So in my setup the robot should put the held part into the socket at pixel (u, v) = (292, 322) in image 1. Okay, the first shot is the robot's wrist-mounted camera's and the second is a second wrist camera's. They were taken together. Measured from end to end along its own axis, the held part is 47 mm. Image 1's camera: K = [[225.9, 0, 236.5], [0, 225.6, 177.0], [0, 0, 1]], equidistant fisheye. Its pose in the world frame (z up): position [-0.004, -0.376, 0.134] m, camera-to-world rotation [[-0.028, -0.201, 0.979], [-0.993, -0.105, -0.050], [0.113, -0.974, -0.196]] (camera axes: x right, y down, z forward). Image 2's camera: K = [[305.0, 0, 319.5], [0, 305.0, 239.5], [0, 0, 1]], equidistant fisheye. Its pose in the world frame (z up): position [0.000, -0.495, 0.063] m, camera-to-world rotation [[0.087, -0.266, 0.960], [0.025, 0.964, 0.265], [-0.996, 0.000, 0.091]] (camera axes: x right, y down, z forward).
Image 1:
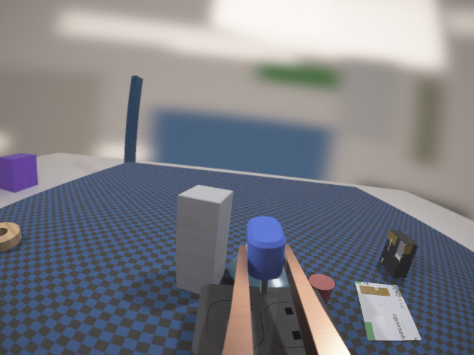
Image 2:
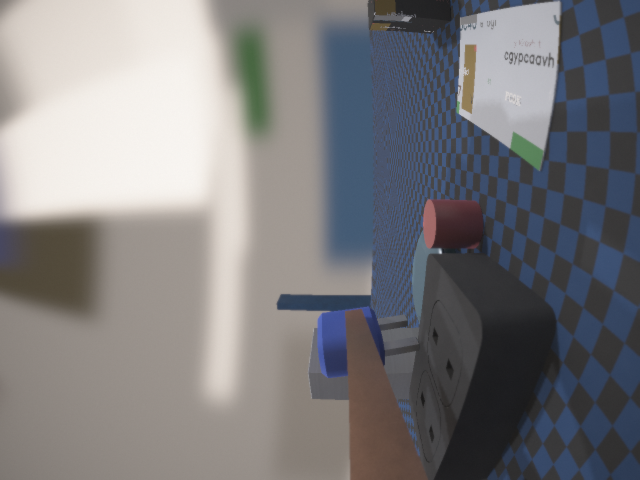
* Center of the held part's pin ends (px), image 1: x=261, y=282
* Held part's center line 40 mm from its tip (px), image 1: x=265, y=237
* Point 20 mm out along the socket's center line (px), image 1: x=300, y=300
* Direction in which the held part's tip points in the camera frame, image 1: [0.00, 0.96, 0.28]
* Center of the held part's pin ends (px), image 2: x=412, y=331
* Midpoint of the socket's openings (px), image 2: x=442, y=351
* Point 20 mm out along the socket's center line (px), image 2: x=390, y=354
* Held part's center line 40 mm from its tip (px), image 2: x=334, y=342
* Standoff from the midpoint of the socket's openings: 2.8 mm
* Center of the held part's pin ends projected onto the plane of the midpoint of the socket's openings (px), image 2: x=417, y=330
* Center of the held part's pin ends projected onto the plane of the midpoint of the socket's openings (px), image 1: x=261, y=284

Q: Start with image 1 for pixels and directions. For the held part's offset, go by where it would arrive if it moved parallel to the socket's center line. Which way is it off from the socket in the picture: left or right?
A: Left

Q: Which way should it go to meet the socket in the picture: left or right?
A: Right

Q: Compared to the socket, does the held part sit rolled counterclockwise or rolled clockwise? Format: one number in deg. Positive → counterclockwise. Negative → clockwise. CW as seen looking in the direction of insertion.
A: -2

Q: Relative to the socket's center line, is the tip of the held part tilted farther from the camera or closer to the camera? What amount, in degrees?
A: Farther, 7°

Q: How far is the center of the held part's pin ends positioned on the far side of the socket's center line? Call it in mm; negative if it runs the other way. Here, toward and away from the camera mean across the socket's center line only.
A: 32.2

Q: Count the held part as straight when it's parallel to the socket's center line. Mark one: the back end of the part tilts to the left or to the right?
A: left
